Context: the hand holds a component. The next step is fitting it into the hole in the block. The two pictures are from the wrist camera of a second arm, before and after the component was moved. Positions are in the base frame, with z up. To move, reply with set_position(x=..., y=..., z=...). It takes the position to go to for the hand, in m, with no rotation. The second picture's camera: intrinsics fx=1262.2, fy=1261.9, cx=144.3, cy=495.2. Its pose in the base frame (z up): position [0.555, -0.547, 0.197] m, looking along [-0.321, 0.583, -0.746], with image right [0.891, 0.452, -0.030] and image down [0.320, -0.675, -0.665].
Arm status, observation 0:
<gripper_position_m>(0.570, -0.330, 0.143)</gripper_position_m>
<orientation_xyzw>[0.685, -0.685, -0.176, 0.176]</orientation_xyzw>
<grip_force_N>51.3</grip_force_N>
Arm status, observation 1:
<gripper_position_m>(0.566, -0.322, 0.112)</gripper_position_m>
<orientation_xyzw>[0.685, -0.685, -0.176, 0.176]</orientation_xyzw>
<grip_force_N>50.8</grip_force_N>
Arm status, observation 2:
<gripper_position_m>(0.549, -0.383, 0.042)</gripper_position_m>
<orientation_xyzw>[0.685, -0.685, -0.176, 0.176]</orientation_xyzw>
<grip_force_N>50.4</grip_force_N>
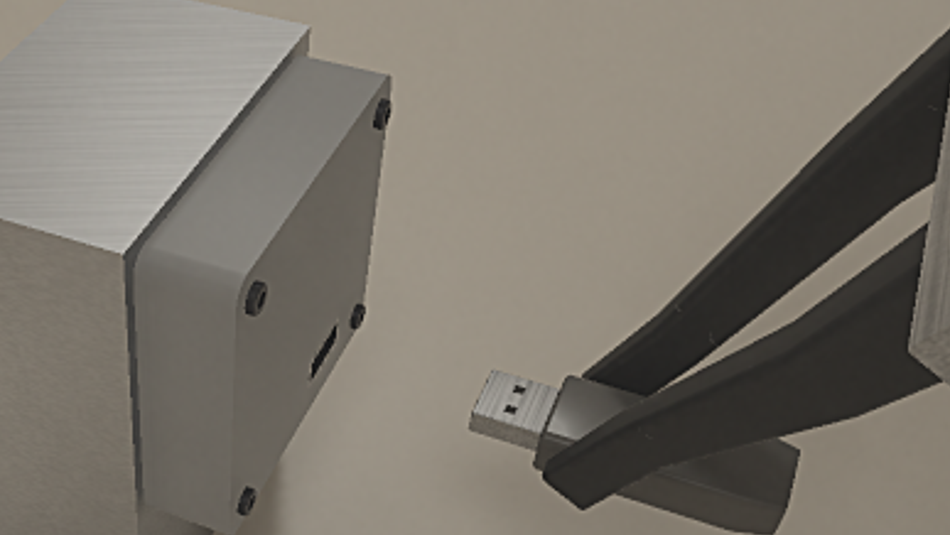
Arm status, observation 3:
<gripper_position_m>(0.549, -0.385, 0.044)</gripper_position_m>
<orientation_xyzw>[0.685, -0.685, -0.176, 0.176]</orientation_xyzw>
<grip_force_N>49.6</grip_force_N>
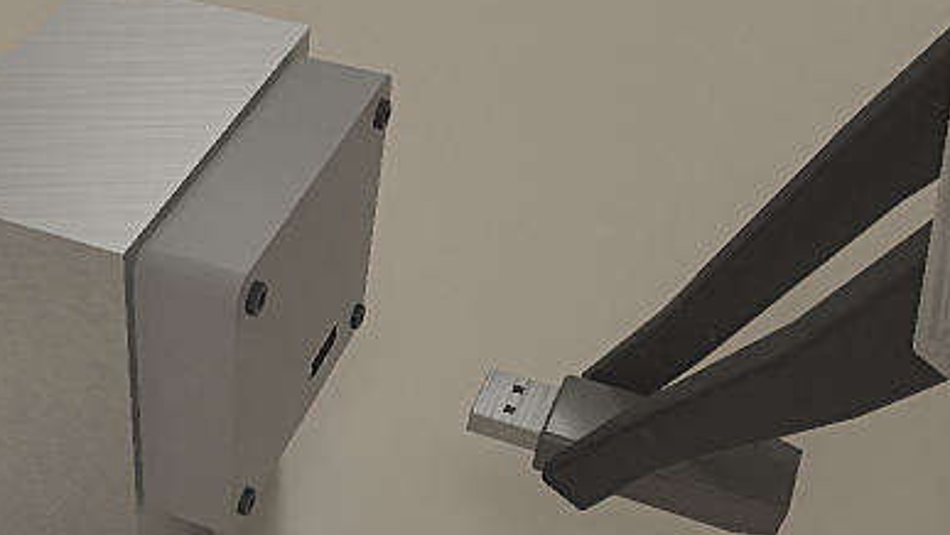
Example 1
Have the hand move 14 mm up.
set_position(x=0.549, y=-0.385, z=0.058)
